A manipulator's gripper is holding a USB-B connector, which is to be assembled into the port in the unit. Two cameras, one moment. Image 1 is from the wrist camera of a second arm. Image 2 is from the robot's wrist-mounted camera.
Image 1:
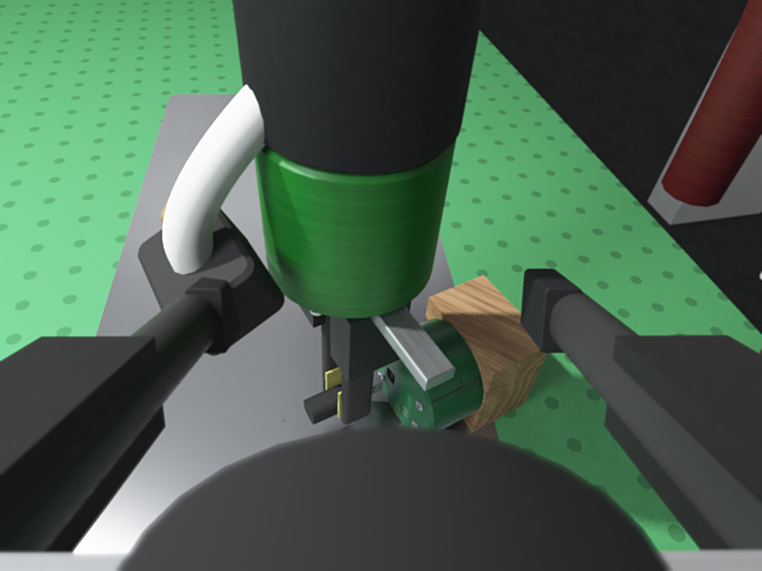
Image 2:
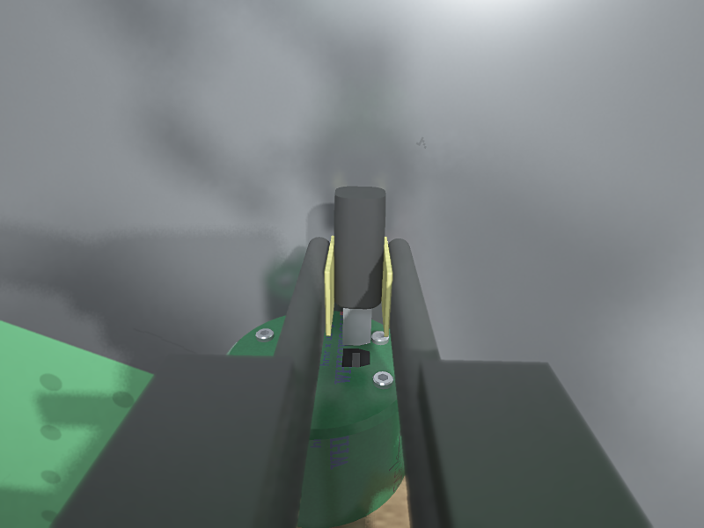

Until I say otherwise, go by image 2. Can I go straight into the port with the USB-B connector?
Yes. It's lined up and straight, so push it straight in.
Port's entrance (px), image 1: (390, 375)
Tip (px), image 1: (379, 380)
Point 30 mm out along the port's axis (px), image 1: (339, 398)
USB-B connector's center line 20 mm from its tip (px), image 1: (345, 395)
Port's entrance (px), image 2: (356, 357)
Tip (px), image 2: (356, 337)
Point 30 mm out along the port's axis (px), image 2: (358, 258)
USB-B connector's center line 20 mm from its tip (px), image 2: (358, 270)
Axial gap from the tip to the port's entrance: 7 mm
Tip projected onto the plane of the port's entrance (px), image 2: (356, 357)
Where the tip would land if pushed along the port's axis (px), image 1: (390, 375)
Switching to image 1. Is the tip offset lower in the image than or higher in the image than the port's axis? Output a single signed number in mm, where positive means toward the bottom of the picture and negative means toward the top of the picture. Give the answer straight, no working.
0
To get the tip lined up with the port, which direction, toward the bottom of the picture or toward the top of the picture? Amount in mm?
0 mm
